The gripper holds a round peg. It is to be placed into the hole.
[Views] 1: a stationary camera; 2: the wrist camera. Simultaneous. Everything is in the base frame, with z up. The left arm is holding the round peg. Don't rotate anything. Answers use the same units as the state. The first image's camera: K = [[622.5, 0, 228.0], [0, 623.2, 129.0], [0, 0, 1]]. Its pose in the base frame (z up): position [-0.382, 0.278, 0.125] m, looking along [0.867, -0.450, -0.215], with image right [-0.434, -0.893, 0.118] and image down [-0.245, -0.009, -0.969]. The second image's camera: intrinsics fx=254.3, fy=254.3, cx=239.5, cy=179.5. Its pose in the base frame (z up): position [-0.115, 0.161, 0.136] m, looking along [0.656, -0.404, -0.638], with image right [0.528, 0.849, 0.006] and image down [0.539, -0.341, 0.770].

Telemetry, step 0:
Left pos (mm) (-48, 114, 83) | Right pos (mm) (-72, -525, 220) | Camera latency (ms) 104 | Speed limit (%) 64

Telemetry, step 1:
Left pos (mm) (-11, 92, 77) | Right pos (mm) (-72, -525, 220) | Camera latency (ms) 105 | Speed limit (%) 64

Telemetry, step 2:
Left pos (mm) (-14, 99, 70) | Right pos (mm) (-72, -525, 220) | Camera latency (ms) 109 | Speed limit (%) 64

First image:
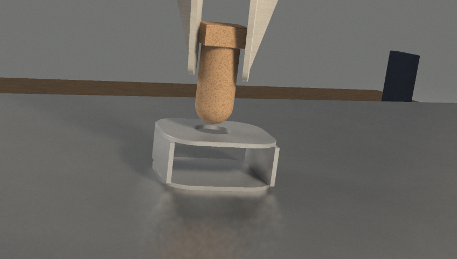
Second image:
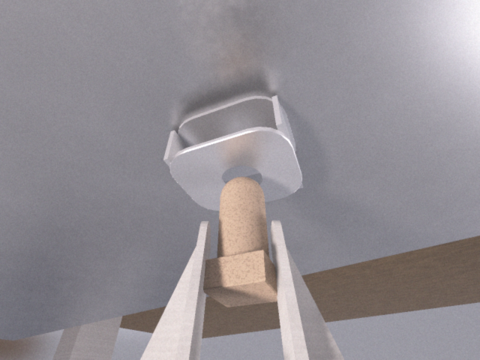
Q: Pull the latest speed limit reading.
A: 64%
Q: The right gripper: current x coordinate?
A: -72
